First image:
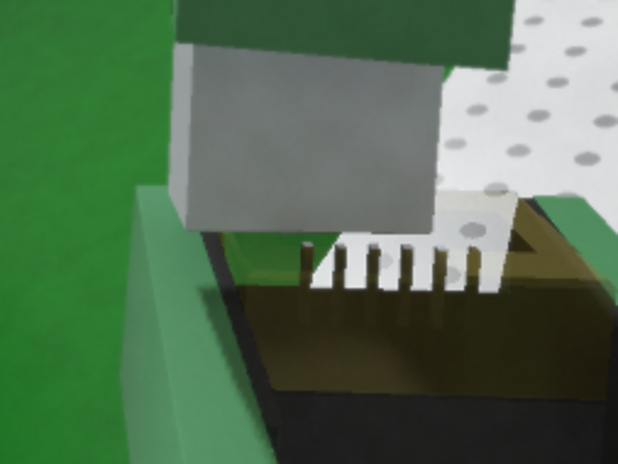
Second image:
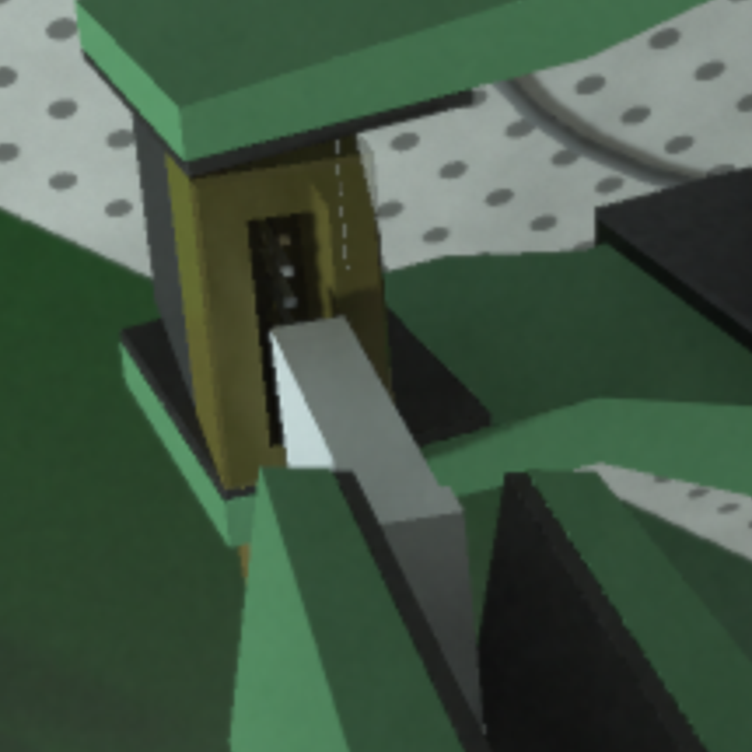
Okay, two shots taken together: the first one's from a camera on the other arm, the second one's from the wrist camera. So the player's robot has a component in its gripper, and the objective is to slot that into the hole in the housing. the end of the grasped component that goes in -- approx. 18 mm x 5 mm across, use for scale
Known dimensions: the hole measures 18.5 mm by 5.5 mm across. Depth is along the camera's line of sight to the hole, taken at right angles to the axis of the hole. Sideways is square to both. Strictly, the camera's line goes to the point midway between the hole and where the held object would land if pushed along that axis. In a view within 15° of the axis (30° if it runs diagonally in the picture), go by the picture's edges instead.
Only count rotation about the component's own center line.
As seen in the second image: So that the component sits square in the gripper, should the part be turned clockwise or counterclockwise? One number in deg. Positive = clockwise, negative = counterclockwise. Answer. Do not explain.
12

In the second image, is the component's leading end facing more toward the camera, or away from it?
away

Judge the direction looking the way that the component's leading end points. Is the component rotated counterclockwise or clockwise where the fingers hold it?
counterclockwise

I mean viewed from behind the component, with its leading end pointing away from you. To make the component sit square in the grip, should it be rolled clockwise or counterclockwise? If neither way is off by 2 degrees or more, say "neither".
clockwise

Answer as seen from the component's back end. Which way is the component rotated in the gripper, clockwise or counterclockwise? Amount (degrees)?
12 degrees counterclockwise
